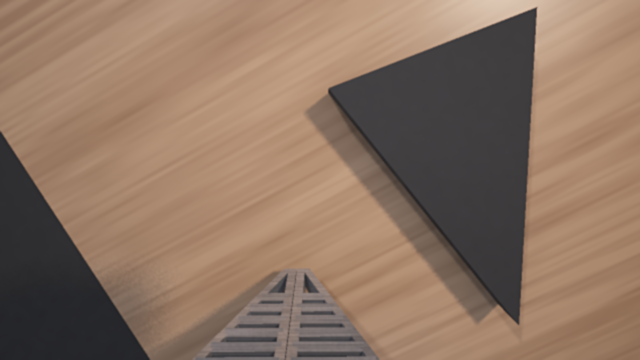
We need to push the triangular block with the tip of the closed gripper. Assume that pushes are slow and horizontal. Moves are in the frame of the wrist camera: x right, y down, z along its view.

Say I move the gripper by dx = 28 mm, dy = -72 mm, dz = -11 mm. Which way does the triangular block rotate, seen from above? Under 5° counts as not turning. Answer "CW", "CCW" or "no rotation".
CW

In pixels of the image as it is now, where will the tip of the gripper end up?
(392, 31)

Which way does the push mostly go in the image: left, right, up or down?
up

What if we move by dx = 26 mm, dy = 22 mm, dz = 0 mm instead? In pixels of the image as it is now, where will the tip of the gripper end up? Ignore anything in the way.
(380, 345)
